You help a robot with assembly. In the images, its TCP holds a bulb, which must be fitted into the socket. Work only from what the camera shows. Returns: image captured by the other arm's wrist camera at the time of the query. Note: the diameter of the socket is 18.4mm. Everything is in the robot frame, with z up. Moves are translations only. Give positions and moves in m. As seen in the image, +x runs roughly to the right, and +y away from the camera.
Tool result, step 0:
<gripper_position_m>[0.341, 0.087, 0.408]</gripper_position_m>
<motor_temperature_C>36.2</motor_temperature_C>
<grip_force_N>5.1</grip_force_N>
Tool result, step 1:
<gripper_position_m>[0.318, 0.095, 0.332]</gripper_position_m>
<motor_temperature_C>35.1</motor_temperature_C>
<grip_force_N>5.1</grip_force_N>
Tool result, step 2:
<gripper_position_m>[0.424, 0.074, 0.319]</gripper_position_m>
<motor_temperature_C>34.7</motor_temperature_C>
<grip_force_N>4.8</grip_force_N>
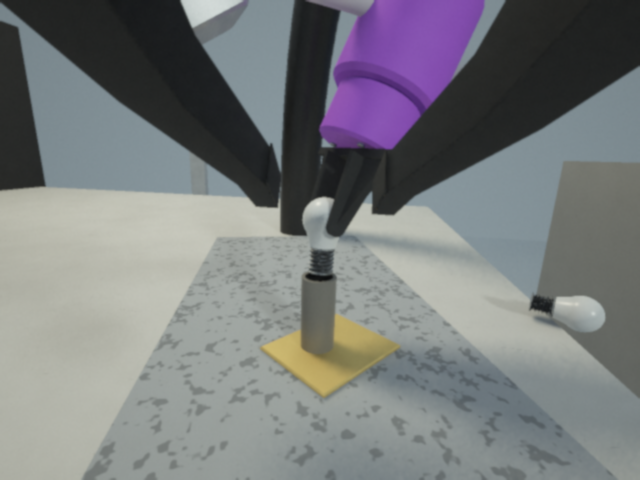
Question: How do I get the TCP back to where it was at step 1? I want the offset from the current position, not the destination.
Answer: [-0.106, 0.021, 0.013]
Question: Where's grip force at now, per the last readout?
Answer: 4.8 N
